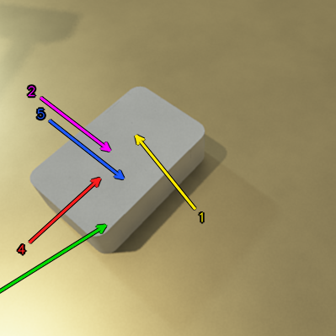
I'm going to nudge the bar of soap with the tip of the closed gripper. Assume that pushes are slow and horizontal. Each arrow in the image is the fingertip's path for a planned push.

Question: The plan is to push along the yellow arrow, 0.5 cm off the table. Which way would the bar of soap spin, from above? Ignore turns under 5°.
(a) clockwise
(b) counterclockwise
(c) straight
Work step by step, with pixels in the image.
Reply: The push goes from [194, 208] to [136, 136].
In the image, it goes mostly up.
The center of mass is at [123, 164]. Projected to the push's height, it's at [126, 171].
The push's line passes right of the center of mass.
Pushing up, right of the center of mass, turns it counterclockwise.
Answer: b
